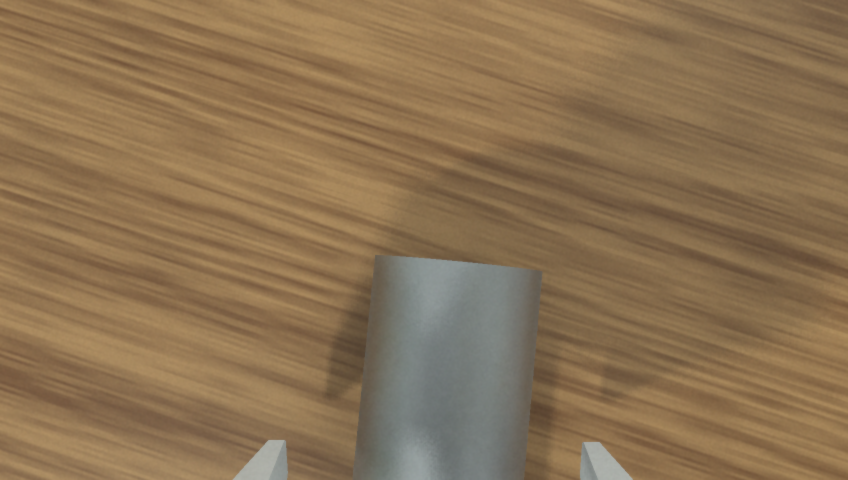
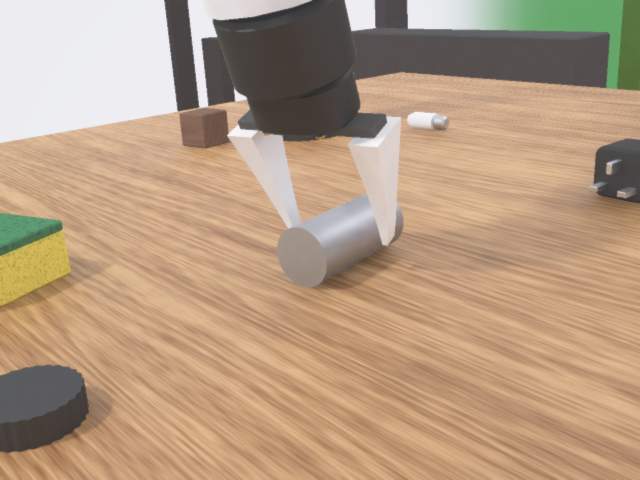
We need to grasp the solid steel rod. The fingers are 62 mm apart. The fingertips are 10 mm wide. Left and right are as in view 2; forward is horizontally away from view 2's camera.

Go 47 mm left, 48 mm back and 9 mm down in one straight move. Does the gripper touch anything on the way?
No
